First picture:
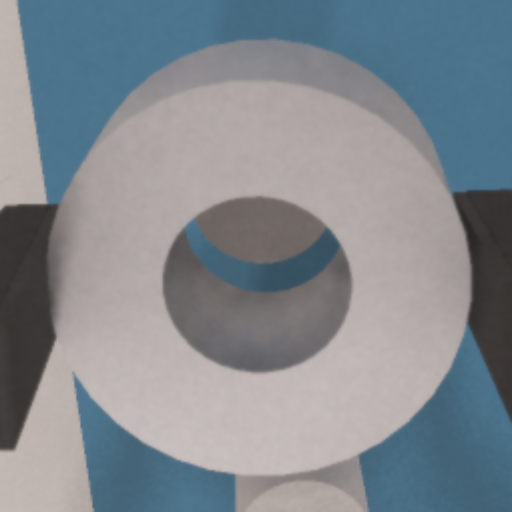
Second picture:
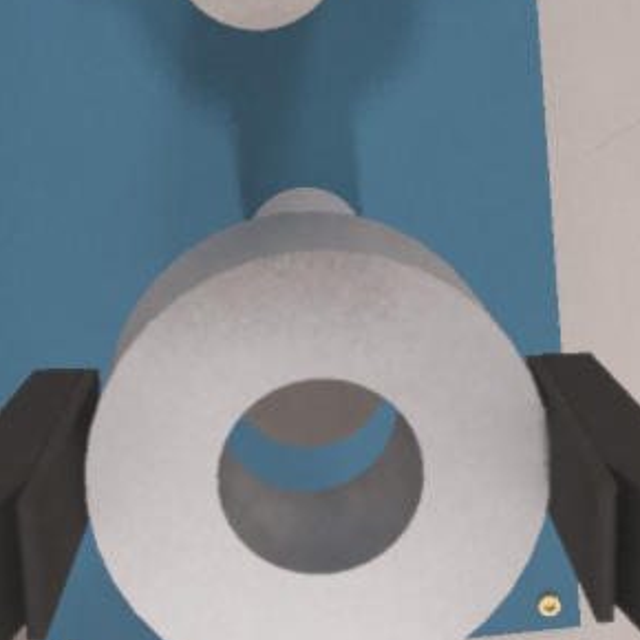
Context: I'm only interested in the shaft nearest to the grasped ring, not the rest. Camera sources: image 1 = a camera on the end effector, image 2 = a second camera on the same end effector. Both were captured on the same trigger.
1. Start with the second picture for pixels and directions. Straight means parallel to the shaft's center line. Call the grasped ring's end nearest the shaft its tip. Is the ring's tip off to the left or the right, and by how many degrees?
The left, 3°

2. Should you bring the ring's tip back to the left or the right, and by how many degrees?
The right, 3°

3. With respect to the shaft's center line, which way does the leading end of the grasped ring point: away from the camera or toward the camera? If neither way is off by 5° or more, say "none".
none

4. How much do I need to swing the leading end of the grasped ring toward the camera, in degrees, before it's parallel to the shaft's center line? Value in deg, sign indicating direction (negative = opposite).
3

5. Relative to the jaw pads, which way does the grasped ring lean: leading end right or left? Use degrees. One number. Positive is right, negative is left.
-3

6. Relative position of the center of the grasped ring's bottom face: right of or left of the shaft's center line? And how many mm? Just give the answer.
left, 0.1 mm
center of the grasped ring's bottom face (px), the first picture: [264, 216]
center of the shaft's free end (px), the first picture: [262, 193]
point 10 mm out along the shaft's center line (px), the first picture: [263, 215]
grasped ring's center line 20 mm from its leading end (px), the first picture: [257, 282]
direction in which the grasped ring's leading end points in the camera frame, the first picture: [0.04, -0.23, 0.97]
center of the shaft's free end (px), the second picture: [308, 372]
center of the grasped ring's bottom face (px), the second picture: [308, 406]
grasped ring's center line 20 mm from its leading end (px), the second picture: [320, 474]
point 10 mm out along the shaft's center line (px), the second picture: [308, 404]
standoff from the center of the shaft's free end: 10.6 mm
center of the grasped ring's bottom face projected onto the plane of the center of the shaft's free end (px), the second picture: [307, 372]
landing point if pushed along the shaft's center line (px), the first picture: [263, 193]
